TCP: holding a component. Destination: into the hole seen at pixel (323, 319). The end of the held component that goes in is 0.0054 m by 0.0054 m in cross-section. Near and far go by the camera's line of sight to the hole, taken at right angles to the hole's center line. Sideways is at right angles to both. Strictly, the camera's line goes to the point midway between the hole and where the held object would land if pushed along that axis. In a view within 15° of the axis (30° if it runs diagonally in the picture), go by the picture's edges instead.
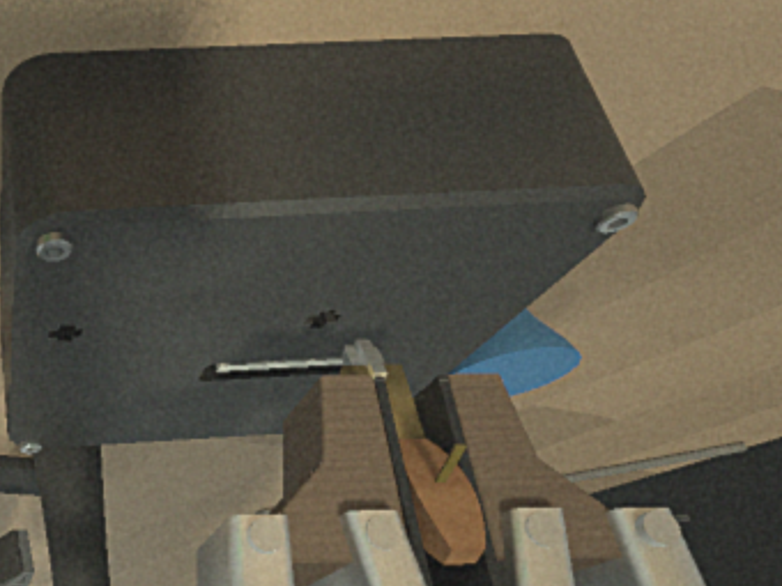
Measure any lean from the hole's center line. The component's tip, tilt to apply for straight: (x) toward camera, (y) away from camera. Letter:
x
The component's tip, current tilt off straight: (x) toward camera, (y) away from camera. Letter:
y
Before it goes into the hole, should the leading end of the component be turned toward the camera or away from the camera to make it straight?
toward
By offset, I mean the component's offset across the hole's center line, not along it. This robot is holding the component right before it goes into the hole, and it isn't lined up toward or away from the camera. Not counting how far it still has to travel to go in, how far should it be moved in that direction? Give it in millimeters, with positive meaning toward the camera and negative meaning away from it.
-10 mm
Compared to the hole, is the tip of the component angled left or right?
Left.
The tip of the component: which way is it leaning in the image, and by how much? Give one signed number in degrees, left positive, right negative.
7.4°
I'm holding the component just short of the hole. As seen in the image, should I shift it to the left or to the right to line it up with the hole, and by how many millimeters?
To the left, 4 mm
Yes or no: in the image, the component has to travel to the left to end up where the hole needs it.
Yes
